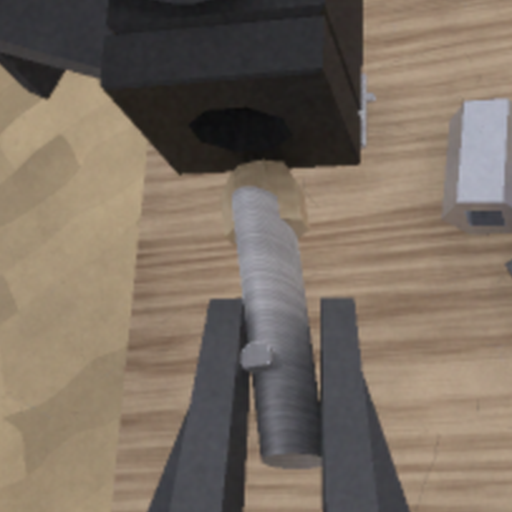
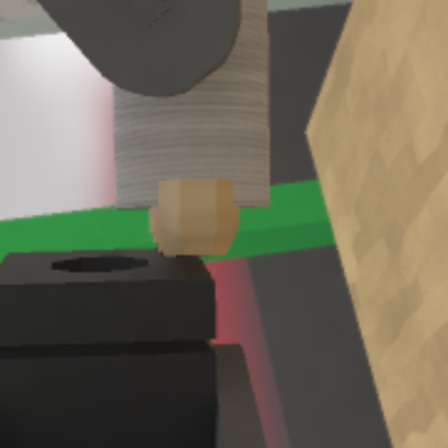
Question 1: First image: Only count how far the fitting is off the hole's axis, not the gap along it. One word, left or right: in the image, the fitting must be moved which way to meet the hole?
left
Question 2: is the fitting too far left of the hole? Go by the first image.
no
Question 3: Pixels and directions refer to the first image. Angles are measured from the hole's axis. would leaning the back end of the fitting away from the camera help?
yes
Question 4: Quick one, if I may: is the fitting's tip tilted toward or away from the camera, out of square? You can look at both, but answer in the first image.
Away
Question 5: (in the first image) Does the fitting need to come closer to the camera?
Yes.
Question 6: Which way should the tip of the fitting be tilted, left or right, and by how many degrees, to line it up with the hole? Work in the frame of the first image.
Right, 9 degrees
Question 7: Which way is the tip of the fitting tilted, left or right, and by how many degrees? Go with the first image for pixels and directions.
Left, 9 degrees
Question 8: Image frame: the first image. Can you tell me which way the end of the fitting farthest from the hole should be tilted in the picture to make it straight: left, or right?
Left
